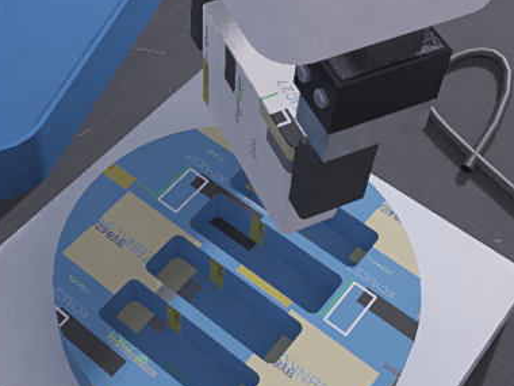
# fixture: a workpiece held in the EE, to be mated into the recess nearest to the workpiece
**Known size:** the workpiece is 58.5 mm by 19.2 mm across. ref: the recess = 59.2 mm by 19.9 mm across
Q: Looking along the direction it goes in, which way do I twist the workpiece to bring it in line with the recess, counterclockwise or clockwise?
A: Twist it 26.7° counterclockwise.

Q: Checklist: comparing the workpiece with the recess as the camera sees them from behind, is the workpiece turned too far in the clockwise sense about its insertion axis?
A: Yes

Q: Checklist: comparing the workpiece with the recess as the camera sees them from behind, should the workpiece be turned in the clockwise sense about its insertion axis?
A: No

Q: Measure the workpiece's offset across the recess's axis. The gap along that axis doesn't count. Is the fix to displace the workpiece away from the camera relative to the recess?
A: Yes

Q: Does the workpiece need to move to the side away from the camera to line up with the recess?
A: Yes

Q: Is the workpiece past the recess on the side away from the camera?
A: No

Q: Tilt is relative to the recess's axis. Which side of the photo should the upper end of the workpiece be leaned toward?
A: The right.

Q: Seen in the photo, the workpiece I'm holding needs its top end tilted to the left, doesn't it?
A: No

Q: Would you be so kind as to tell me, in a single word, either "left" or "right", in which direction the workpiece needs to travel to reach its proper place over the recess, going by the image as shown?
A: right

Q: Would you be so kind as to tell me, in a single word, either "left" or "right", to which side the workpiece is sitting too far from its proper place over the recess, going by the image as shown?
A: left

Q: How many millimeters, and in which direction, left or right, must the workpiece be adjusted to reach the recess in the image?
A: 4.1 mm, right

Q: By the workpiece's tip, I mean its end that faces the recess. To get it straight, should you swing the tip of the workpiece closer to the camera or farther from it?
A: closer

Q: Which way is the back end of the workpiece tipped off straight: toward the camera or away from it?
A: The back end is tipped toward the camera.

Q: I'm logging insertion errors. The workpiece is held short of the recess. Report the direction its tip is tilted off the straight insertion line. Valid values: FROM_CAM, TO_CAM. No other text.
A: FROM_CAM
